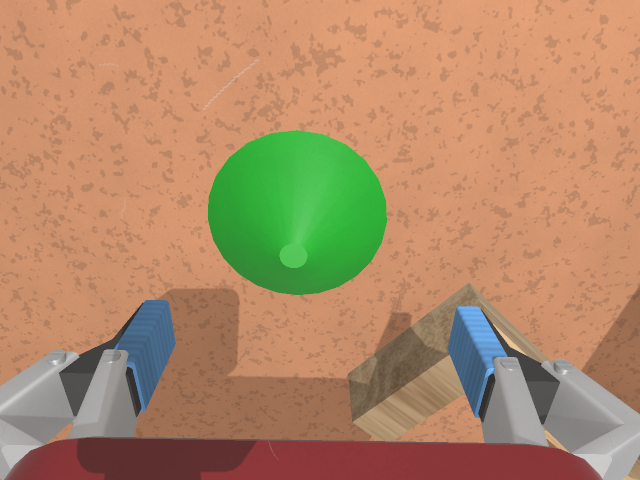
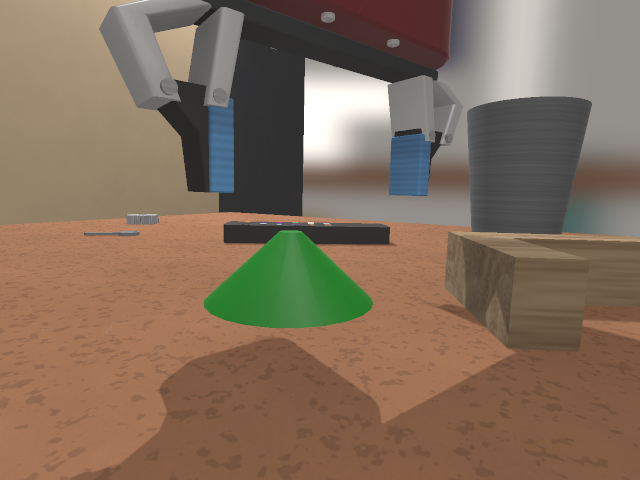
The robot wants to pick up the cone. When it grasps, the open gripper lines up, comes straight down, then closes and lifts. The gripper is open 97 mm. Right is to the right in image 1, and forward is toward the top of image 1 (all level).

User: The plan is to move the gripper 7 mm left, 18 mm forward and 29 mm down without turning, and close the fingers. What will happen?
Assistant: It slips out of the fingers as they lift.

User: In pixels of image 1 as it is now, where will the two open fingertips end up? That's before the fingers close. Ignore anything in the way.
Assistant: (171, 238) and (419, 244)

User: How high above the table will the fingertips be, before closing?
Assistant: 20 mm

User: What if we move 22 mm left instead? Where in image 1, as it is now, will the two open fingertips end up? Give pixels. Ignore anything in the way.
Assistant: (109, 323) and (388, 328)

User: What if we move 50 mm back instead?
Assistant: (193, 423) and (433, 427)

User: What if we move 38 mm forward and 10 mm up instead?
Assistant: (140, 239) and (480, 246)

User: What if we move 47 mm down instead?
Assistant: (206, 256) and (421, 260)
